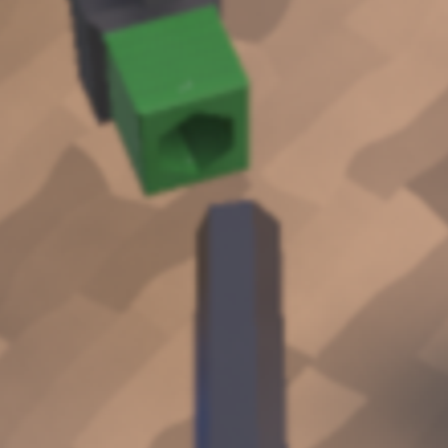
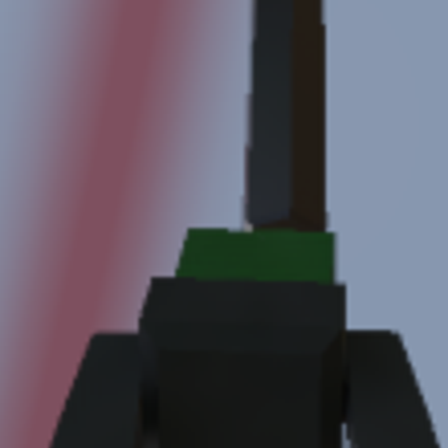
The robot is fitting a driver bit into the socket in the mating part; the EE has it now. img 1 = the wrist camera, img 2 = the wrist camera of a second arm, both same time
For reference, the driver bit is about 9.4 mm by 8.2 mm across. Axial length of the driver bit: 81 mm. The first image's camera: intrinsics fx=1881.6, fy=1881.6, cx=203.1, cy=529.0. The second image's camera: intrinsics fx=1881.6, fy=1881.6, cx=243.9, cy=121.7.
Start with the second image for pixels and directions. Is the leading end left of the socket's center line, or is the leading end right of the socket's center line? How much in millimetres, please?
right, 1 mm
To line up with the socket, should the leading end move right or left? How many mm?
left, 1 mm
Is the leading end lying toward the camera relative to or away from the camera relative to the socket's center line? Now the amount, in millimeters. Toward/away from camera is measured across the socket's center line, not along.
away, 1 mm
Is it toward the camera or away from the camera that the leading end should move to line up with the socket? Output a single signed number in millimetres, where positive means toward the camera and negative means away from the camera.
1
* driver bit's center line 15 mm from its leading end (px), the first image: [239, 331]
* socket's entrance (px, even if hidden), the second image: [262, 288]
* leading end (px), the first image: [237, 224]
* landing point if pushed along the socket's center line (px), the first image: [203, 148]
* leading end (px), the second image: [283, 245]
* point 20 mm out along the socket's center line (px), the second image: [278, 204]
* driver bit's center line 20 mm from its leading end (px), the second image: [285, 119]
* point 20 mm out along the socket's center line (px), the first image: [257, 278]
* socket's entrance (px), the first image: [197, 143]
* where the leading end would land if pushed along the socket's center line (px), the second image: [275, 296]
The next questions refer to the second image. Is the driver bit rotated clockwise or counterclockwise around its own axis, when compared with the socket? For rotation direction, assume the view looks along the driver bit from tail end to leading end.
clockwise
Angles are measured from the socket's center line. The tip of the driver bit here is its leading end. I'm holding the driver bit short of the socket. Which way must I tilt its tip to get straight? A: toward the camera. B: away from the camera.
A
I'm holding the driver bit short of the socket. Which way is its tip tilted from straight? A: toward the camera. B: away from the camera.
B
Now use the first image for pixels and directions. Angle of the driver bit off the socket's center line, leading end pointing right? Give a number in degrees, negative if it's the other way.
17
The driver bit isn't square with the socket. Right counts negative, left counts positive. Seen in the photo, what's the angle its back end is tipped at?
17°
